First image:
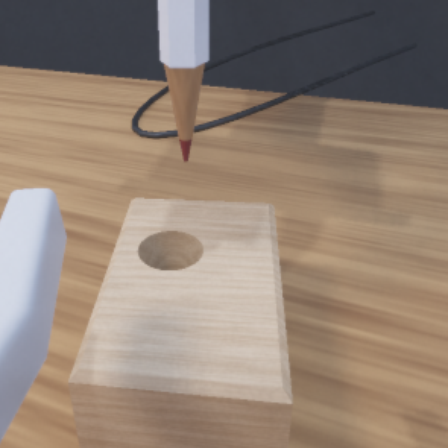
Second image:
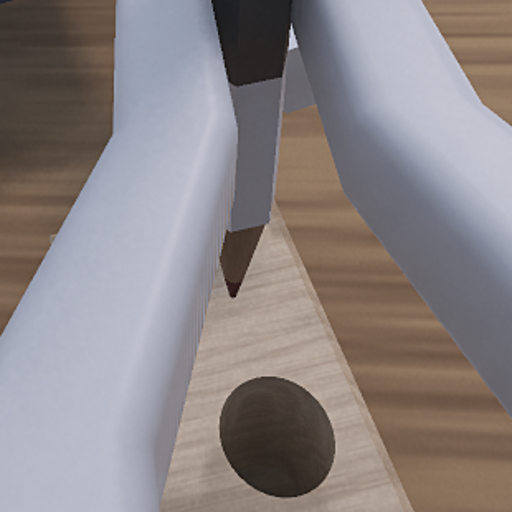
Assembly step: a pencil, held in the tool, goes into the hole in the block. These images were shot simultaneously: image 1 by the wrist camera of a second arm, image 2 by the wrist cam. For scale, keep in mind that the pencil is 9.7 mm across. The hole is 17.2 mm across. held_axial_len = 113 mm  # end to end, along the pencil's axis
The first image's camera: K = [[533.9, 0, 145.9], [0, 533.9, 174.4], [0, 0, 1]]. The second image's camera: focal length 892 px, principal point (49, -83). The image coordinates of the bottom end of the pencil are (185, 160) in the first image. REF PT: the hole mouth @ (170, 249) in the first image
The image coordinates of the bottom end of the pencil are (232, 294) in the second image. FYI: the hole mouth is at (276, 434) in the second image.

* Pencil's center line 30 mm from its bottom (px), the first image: (183, 23)
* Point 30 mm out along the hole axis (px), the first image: (166, 145)
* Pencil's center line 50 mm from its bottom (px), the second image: (245, 41)
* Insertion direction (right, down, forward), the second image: [0.10, 0.78, 0.62]
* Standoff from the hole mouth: 0.0300 m
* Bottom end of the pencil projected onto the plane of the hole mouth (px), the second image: (227, 392)
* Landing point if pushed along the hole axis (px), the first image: (187, 268)
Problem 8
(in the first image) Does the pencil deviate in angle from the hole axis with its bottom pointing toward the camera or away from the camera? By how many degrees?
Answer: Away, 0.4°
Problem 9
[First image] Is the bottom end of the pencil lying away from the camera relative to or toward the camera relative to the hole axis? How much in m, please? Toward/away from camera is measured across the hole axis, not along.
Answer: Toward, 0.0080 m
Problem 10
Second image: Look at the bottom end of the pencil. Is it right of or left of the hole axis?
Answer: Left
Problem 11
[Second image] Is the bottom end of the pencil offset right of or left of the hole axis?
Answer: Left
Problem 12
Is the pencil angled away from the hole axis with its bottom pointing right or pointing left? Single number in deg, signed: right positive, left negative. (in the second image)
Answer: 0.3
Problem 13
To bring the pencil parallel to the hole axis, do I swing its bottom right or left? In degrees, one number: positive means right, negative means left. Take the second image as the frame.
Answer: -0.3
